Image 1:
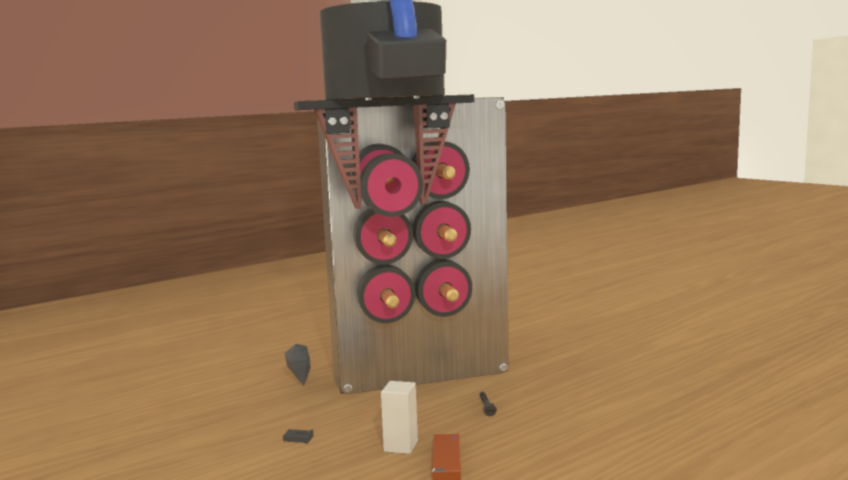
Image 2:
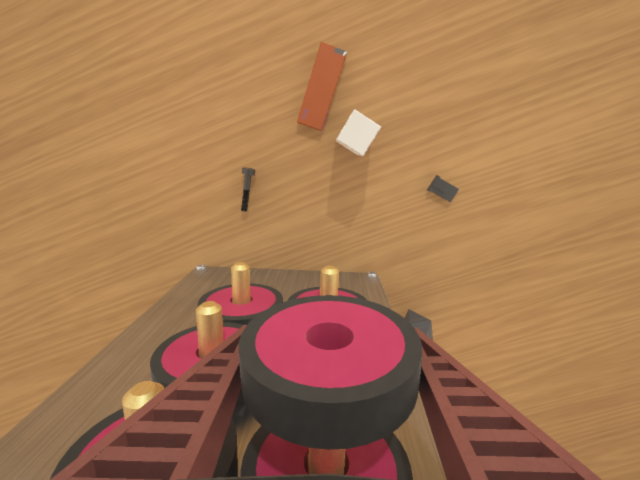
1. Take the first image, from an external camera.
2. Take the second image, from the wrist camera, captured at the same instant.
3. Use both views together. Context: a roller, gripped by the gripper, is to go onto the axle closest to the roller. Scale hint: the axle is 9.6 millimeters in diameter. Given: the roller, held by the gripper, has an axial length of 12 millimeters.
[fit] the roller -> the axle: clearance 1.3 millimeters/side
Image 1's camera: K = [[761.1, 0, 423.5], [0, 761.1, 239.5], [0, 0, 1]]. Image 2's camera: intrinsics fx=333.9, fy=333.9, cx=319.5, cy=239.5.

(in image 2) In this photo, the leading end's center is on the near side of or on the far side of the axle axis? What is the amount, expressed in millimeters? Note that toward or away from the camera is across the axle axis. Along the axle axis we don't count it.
far side, 4.9 mm
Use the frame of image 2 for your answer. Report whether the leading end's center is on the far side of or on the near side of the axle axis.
far side
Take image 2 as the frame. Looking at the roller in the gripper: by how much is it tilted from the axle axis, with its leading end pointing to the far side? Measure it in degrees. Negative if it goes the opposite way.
2
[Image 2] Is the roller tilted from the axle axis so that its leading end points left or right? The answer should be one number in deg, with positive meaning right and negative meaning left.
2
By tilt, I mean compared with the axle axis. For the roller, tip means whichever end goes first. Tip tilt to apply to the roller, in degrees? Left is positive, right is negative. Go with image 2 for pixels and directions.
+2°
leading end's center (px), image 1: [388, 184]
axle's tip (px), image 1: [387, 177]
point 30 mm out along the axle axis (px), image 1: [396, 181]
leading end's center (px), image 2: [329, 375]
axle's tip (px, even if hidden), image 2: [329, 397]
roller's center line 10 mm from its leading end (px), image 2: [329, 342]
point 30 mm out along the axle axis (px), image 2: [334, 286]
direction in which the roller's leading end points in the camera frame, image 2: [0.00, 0.96, 0.29]
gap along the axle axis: 2.6 mm
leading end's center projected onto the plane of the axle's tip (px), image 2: [329, 383]
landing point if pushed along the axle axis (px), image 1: [388, 183]
